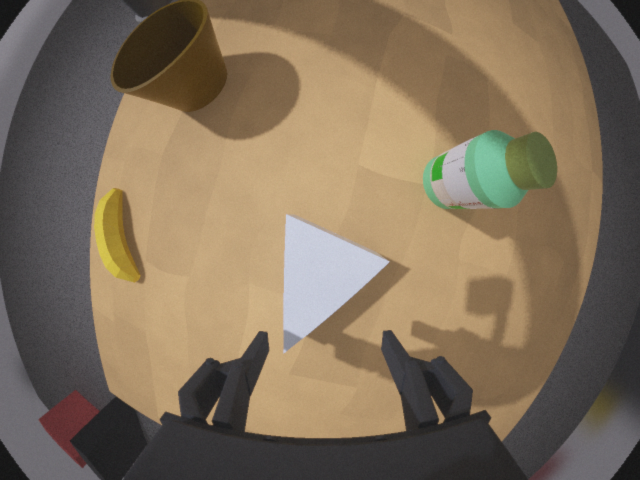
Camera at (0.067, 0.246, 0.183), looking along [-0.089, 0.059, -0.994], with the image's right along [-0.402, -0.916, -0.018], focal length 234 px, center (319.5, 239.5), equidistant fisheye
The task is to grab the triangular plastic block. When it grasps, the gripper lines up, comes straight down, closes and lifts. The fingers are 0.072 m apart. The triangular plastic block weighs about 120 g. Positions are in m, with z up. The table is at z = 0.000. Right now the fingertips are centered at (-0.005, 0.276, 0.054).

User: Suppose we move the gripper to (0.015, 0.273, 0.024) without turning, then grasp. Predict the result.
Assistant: It's held firmly, and lifts cleanly.
